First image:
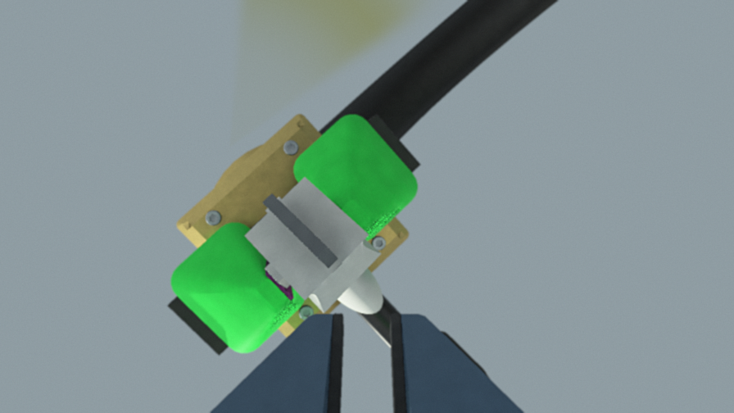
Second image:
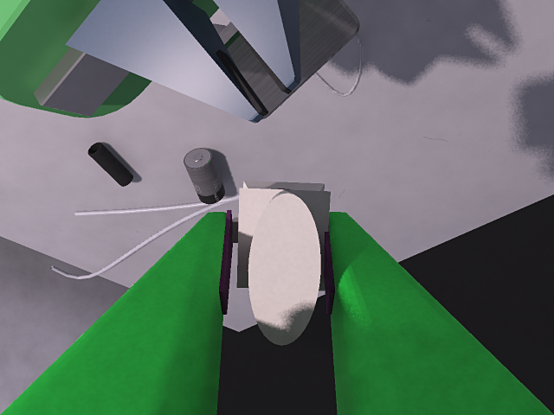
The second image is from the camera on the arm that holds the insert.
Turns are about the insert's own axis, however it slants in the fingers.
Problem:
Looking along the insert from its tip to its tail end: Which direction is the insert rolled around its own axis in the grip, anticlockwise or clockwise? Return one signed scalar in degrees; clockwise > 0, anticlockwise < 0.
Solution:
-2
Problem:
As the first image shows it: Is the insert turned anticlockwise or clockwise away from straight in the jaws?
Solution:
anticlockwise
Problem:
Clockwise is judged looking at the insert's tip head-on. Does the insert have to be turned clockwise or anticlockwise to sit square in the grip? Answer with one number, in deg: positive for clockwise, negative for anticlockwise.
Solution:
2
